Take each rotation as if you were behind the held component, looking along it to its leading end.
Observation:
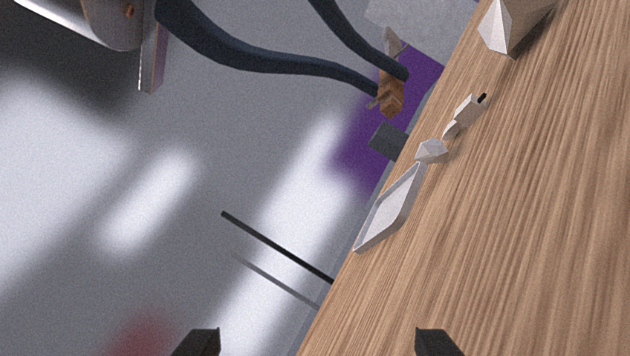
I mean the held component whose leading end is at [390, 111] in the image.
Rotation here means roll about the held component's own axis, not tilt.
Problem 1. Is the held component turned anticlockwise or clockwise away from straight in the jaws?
Anticlockwise
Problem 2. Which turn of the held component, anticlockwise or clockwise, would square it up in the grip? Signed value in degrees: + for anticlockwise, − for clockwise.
-15
